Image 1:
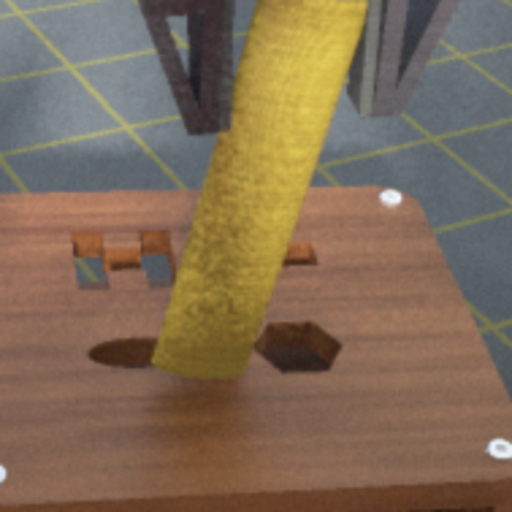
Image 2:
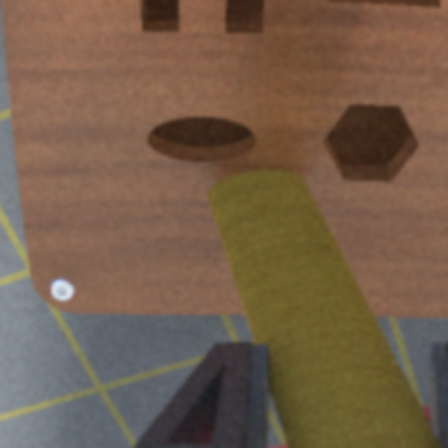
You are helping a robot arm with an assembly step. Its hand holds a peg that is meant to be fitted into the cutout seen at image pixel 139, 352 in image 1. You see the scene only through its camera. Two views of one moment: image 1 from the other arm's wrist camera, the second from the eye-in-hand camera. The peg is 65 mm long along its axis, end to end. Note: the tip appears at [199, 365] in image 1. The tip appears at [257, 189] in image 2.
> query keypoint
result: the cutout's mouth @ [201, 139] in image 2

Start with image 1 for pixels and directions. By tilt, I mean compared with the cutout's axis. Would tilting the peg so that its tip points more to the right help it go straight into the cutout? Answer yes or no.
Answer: yes

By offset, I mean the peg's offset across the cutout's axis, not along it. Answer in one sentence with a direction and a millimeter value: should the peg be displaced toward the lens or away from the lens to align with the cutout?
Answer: It should be displaced 5.7 mm away from the lens.

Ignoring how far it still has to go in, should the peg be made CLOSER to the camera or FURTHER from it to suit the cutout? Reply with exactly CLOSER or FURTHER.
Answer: FURTHER

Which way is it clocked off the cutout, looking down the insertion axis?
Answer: Counterclockwise

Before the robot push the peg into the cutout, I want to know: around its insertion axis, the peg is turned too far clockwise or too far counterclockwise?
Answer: Too far counterclockwise
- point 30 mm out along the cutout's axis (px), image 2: [190, 239]

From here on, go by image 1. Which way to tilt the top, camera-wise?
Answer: Toward the camera.
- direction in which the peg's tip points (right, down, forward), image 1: [-0.24, 0.79, 0.56]
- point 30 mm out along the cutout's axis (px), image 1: [146, 196]
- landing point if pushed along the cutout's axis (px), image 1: [198, 378]
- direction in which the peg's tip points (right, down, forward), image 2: [-0.25, -0.61, 0.76]
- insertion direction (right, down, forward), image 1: [-0.06, 0.80, 0.60]
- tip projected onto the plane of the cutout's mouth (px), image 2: [257, 181]
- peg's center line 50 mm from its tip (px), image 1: [287, 86]

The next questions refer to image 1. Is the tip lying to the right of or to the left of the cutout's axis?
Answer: right

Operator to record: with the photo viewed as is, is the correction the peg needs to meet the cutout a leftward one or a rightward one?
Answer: Leftward

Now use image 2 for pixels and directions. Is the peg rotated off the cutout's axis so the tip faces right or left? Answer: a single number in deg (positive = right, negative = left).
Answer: -10.7

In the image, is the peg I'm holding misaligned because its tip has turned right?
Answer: No

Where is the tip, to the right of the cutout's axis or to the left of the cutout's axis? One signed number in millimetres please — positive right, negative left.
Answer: 8.9

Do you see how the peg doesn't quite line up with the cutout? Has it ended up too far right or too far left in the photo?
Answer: It's ended up too far right.
